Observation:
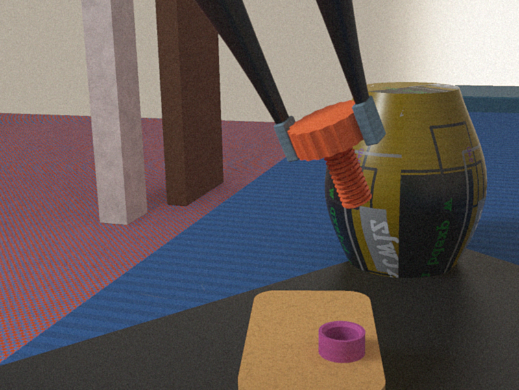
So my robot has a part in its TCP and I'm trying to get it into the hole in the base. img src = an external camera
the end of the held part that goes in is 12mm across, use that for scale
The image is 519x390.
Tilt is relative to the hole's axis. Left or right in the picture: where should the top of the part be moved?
Right

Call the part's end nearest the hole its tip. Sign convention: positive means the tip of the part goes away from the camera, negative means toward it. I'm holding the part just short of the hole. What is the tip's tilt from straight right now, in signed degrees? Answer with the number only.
7

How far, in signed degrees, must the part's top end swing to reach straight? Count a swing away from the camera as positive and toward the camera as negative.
+7°

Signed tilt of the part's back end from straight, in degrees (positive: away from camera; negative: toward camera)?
-7°

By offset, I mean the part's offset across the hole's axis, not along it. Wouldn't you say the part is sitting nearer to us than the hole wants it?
No

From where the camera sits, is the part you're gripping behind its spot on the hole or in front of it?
Behind

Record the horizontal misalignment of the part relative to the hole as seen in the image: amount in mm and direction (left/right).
5 mm right
